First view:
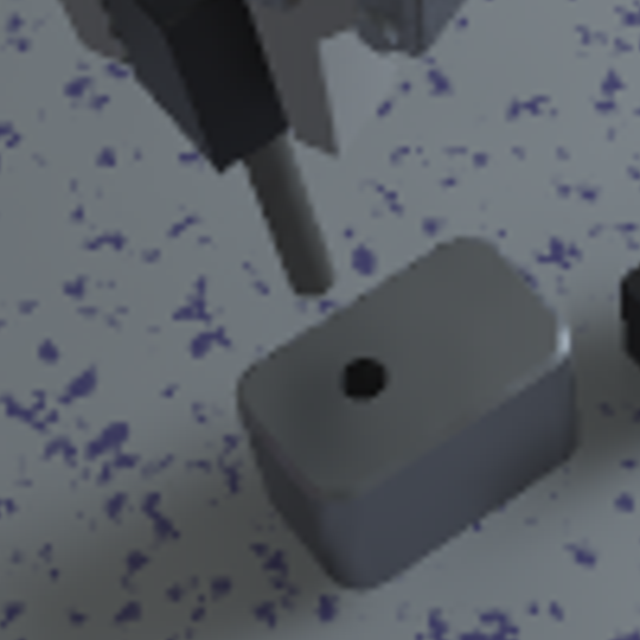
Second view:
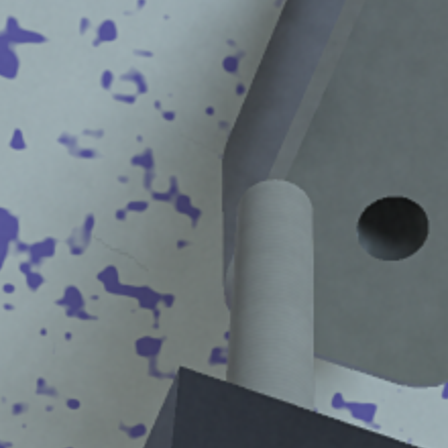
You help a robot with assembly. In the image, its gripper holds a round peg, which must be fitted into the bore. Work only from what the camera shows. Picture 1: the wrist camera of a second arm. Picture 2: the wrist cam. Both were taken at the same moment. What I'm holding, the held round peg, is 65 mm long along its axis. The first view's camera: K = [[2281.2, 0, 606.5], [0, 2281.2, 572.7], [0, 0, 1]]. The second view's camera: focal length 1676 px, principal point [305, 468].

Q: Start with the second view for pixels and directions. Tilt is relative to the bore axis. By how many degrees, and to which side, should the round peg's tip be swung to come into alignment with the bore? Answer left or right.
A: 3 degrees, left
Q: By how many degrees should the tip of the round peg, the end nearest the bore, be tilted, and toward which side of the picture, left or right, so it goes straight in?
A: 3° to the left
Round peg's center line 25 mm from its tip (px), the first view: [270, 161]
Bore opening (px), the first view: [363, 379]
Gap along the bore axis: 8.1 mm
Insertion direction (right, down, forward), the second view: [-0.05, -0.59, 0.81]
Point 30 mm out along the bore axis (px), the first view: [330, 247]
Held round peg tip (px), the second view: [274, 213]
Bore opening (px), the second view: [392, 228]
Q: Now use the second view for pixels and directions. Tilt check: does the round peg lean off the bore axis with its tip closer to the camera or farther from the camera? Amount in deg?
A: 1 deg closer
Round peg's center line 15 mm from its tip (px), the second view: [272, 311]
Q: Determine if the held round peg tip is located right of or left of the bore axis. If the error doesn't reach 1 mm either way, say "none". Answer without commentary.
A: Left
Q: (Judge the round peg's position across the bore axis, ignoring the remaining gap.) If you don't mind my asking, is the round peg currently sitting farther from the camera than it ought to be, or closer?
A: closer
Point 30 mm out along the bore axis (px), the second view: [428, 422]
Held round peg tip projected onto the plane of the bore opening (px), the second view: [272, 169]
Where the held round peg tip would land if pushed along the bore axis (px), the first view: [321, 312]
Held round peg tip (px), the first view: [312, 278]
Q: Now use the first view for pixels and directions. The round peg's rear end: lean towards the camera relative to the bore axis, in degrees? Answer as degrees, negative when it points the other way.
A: -1
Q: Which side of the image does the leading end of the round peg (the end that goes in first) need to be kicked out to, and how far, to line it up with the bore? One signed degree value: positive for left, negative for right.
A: 3°
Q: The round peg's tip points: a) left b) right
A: b
